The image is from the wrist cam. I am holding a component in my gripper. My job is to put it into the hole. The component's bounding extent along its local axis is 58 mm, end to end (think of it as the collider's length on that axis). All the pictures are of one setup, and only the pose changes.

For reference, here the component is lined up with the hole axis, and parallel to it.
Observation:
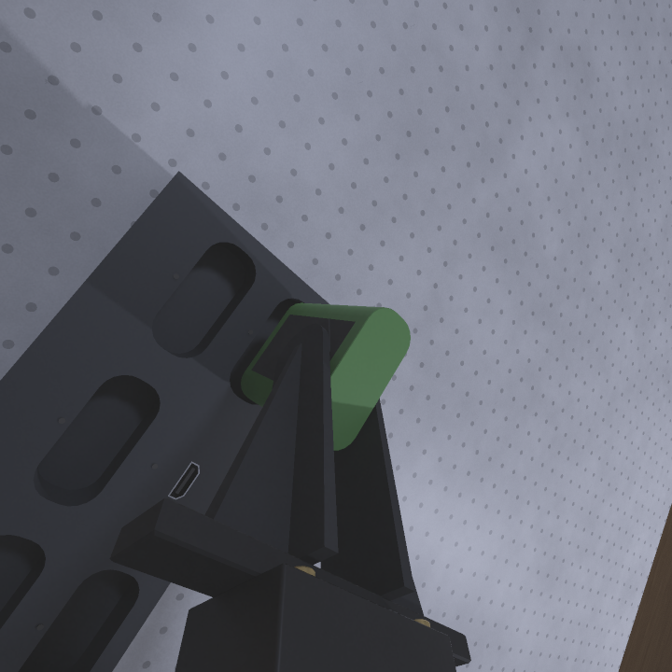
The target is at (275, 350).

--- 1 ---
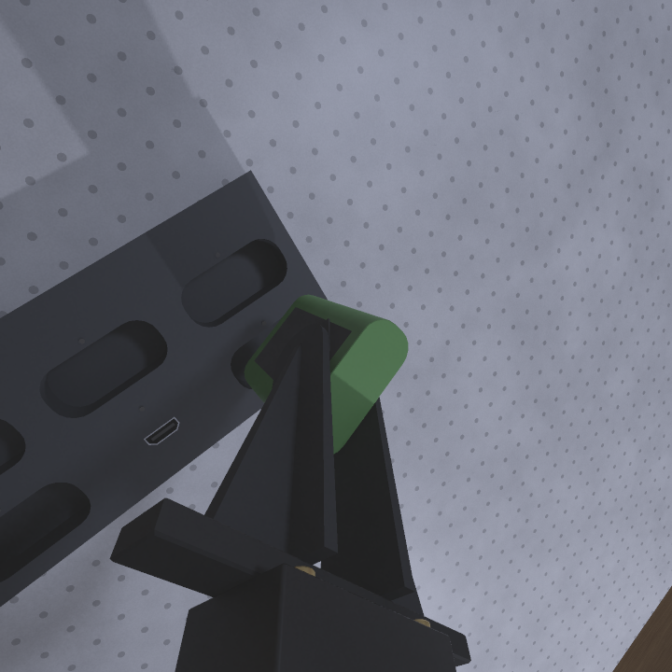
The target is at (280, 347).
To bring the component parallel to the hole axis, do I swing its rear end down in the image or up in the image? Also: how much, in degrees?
3° up
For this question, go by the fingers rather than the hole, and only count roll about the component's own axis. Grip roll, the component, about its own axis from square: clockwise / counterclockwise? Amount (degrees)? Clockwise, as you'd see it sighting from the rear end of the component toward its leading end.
0°
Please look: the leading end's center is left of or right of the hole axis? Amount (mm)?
3.2 mm left
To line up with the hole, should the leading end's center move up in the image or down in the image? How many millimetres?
6.2 mm down
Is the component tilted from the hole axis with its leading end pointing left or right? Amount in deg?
2° left

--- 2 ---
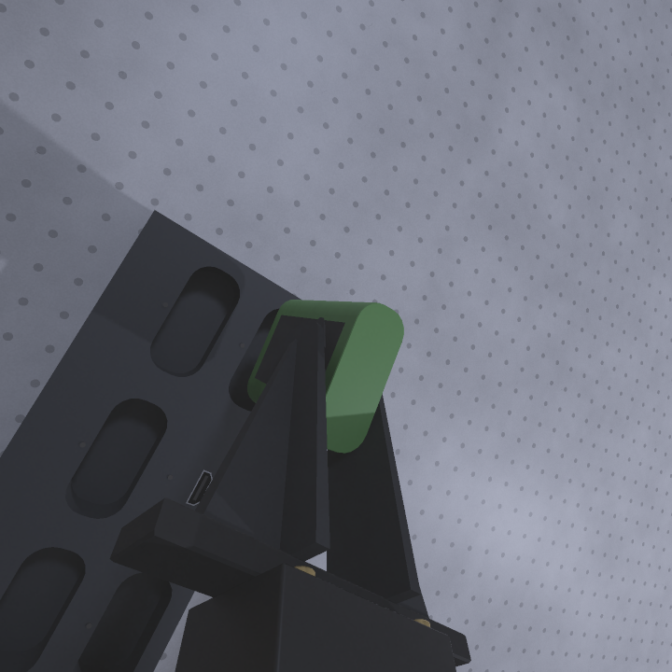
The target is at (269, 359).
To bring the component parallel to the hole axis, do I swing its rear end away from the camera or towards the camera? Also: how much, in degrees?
7° towards
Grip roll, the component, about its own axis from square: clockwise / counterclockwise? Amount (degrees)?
13° counterclockwise
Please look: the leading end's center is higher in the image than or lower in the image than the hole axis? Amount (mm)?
4.4 mm higher
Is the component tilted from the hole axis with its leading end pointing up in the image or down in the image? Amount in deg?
1° up

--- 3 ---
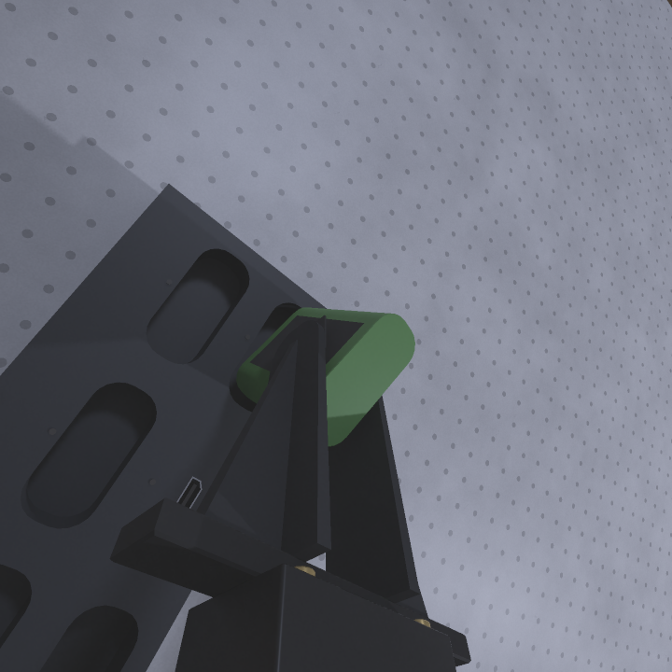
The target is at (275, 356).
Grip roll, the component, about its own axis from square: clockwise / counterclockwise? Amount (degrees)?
11° clockwise
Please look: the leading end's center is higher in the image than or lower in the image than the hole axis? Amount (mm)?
0.5 mm higher
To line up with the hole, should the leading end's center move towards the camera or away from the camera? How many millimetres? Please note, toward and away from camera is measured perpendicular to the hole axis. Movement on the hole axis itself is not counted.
2.4 mm towards
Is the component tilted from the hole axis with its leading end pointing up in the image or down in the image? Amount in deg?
11° up

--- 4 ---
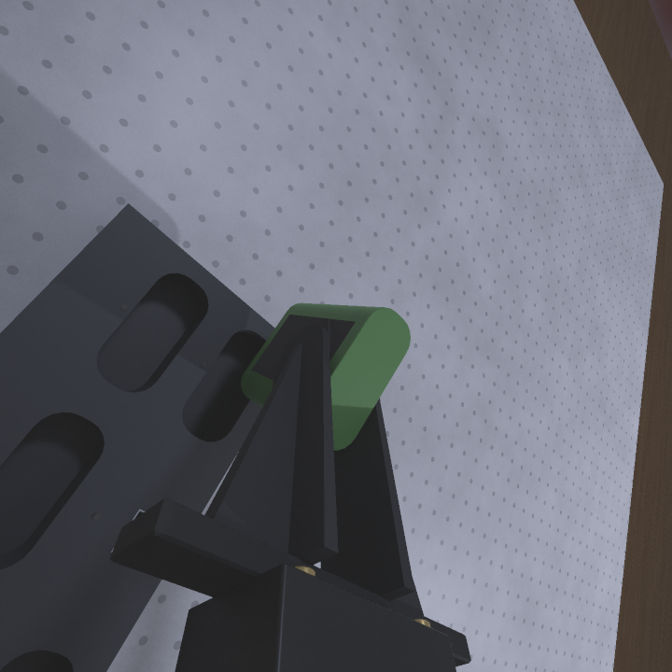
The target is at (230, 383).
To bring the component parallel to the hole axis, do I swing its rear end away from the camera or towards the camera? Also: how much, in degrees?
7° away
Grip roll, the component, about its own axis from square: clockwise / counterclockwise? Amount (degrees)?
0°
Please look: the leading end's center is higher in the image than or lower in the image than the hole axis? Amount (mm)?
12.0 mm higher
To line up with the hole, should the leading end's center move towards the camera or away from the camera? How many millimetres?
16.6 mm towards
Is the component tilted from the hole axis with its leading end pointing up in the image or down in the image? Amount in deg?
10° up

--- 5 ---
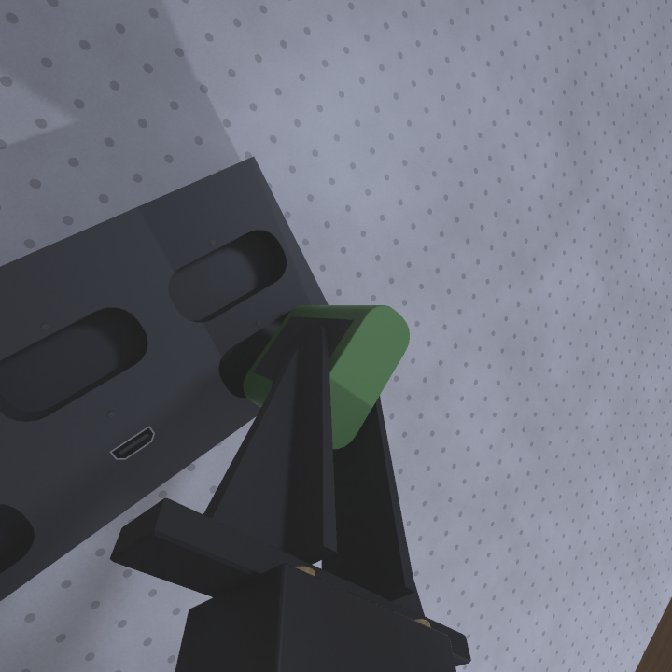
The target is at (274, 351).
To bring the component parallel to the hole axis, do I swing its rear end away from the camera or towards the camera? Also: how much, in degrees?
1° away
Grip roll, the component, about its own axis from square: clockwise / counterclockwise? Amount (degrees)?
0°
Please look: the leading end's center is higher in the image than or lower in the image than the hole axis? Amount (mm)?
0.6 mm lower
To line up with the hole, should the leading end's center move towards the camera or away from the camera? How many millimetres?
2.9 mm towards
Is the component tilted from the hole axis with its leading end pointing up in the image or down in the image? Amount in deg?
1° down

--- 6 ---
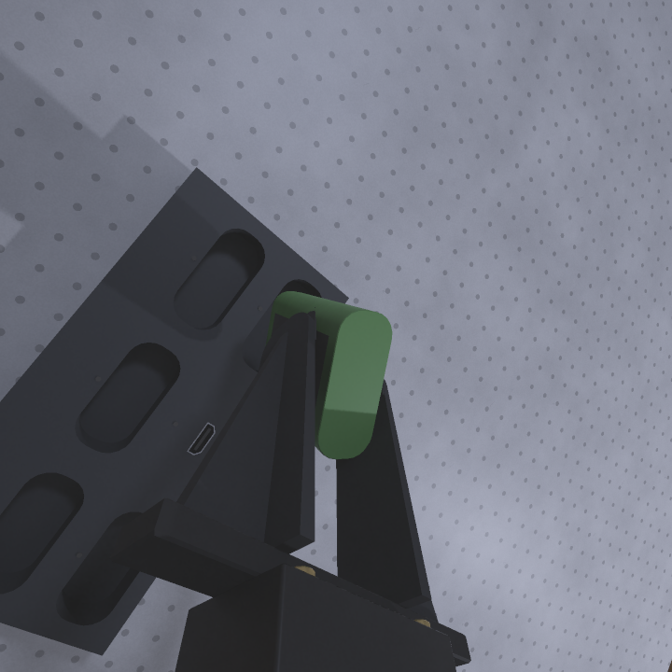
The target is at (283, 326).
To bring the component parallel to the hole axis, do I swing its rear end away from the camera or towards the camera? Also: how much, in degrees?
4° towards
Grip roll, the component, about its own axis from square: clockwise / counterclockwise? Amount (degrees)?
29° counterclockwise
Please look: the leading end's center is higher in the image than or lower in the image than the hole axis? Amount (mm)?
8.0 mm lower
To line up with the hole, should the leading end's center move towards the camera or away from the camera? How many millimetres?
4.7 mm away
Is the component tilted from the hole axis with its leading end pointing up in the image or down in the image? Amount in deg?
6° up

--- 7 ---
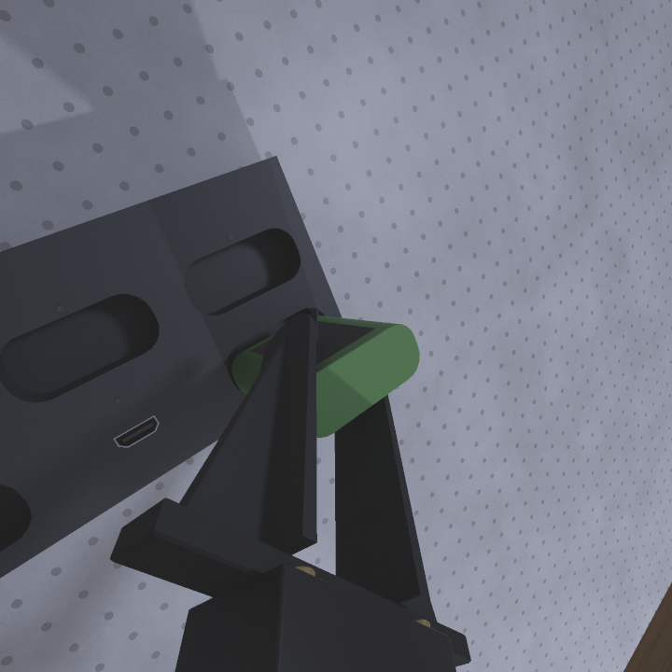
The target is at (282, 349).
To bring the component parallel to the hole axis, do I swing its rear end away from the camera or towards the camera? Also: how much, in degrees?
0°
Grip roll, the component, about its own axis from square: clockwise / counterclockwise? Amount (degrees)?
27° clockwise
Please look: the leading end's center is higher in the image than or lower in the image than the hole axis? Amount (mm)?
1.5 mm lower
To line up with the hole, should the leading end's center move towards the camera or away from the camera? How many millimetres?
1.0 mm away
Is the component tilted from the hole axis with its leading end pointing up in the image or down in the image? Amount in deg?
0°
